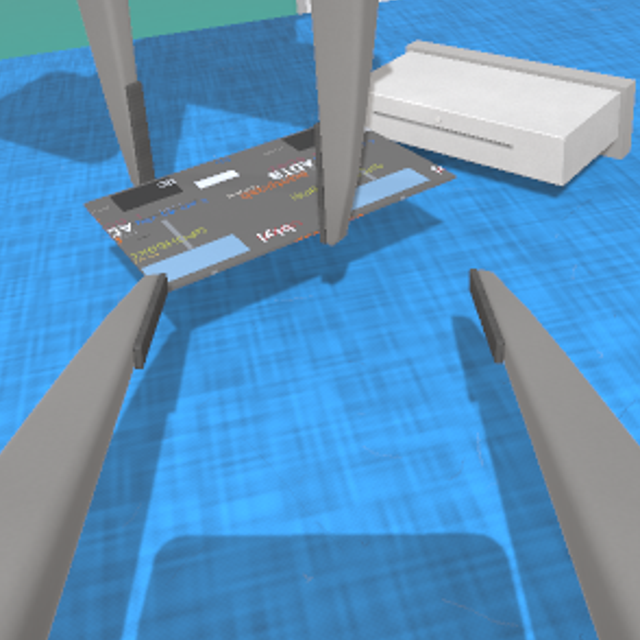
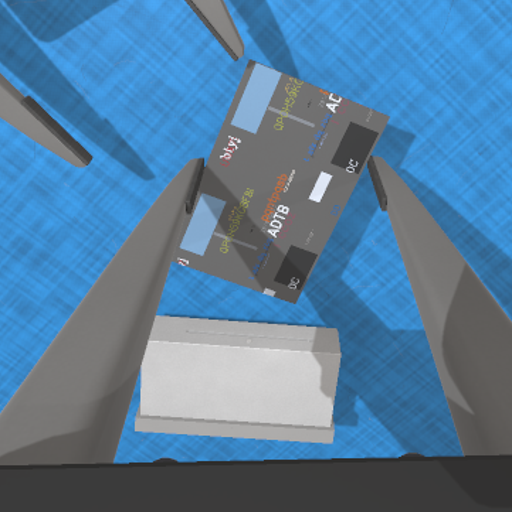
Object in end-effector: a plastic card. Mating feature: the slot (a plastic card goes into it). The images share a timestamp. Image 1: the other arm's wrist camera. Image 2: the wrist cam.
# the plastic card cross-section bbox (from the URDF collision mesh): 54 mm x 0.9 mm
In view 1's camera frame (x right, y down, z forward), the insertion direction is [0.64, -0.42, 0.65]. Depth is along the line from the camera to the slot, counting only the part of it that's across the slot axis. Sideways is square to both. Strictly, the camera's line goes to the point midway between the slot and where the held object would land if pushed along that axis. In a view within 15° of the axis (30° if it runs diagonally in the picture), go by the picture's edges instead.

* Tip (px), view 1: (397, 144)
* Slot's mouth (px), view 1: (438, 129)
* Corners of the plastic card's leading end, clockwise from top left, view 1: (348, 117), (453, 173), (453, 176), (349, 119)
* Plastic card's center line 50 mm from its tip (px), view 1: (246, 199)
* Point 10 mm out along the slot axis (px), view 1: (421, 140)
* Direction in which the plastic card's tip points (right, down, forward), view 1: [0.84, -0.31, 0.44]
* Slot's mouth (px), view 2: (249, 335)
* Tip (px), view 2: (232, 282)
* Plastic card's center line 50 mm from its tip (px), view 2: (281, 174)
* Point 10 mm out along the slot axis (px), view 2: (251, 316)
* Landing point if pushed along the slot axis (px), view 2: (226, 353)
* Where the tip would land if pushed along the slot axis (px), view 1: (460, 103)

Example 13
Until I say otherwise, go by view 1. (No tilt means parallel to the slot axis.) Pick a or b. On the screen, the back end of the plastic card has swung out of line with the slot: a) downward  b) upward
b

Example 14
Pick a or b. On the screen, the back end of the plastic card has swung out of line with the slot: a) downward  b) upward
b

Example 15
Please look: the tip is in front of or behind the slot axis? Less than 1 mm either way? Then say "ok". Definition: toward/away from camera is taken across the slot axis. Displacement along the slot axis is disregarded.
In front

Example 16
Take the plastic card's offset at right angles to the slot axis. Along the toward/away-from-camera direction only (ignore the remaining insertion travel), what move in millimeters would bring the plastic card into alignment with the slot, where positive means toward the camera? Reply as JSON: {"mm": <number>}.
{"mm": -13.8}

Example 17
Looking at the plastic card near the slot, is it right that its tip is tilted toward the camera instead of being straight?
Yes

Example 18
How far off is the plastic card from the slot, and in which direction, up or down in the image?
3.1 mm up

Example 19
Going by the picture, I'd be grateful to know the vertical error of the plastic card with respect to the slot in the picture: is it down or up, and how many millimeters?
Up, 3.1 mm

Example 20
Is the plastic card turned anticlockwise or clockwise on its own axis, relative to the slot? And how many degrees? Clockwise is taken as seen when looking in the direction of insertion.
Anticlockwise, 0.3 degrees
